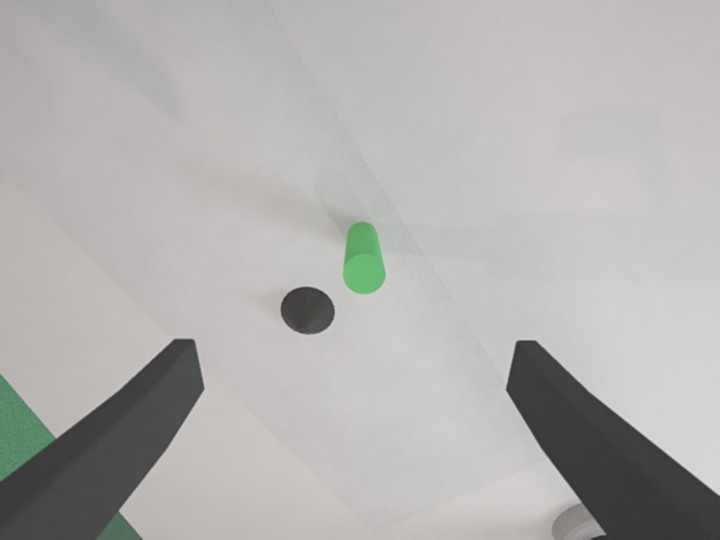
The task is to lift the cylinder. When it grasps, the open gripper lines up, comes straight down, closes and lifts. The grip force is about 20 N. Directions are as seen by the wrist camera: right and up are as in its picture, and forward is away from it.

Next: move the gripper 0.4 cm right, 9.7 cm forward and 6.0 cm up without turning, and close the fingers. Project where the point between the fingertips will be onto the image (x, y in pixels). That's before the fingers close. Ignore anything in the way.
[363, 221]

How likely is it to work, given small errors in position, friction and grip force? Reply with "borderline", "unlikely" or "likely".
unlikely
